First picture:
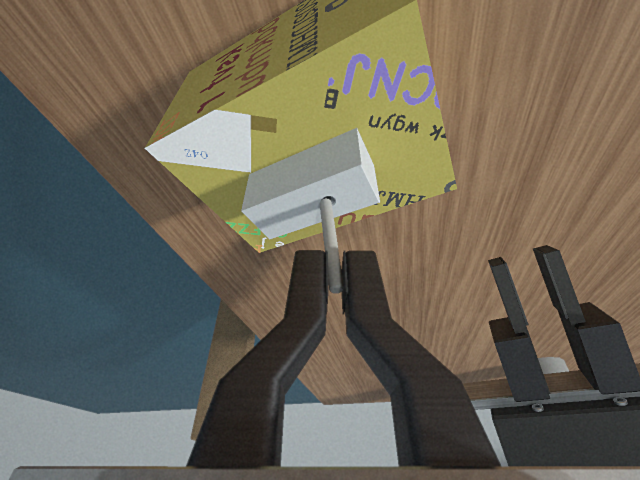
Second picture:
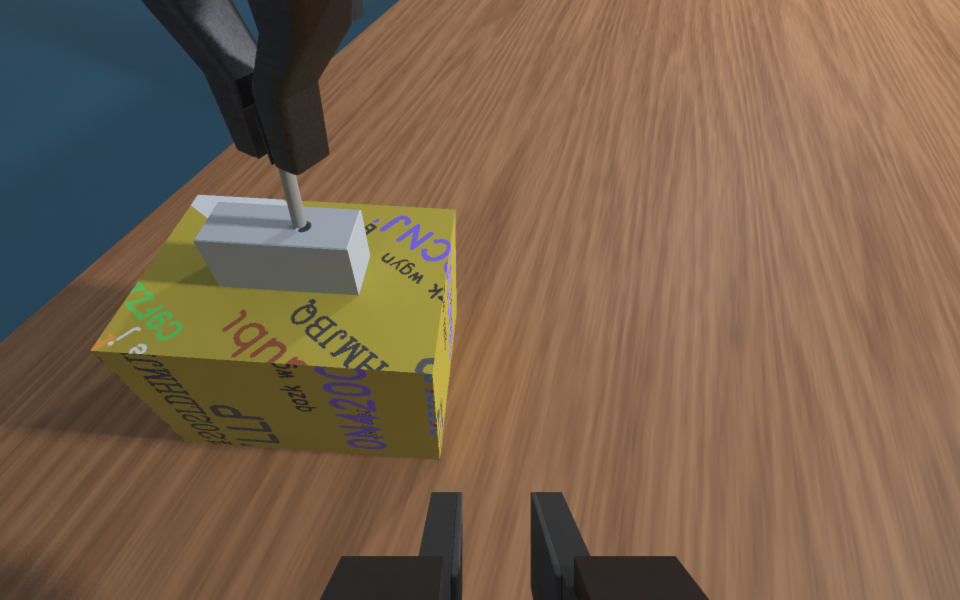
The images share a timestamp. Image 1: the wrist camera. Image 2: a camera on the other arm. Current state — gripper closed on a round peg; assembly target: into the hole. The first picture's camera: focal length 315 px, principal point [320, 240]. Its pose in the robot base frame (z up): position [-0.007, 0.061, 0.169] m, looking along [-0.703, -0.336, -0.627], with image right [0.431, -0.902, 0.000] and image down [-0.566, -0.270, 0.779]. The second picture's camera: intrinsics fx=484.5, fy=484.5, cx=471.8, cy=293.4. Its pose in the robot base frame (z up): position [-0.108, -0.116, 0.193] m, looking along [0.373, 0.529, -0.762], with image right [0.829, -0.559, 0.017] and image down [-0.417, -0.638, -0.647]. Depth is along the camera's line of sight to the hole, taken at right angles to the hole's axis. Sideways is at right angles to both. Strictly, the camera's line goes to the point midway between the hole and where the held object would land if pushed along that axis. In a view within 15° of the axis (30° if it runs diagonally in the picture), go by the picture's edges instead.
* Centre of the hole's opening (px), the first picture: [328, 201]
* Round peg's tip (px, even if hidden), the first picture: [325, 202]
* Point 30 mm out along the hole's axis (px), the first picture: [330, 264]
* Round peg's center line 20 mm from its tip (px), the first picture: [330, 240]
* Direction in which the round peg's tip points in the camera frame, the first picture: [-0.08, -0.76, 0.65]
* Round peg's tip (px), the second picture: [299, 224]
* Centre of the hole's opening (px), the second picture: [302, 226]
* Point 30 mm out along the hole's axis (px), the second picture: [277, 150]
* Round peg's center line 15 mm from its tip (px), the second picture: [291, 190]
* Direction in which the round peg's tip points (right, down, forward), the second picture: [-0.10, 0.63, 0.77]
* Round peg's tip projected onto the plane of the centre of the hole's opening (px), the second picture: [299, 225]
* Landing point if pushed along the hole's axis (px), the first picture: [325, 201]
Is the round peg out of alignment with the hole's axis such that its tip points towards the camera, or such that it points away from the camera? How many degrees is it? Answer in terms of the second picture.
3° away
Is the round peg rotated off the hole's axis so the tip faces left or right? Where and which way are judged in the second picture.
Left
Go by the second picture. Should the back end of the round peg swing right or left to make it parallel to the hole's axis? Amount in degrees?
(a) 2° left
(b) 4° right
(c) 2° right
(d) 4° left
d
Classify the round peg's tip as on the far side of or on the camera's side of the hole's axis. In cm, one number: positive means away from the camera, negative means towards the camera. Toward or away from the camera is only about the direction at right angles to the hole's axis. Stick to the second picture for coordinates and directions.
0.1
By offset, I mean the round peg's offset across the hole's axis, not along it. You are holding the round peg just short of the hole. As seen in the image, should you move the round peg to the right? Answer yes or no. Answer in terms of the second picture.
Yes
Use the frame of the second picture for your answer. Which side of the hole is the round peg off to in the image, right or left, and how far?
Left, 1 mm
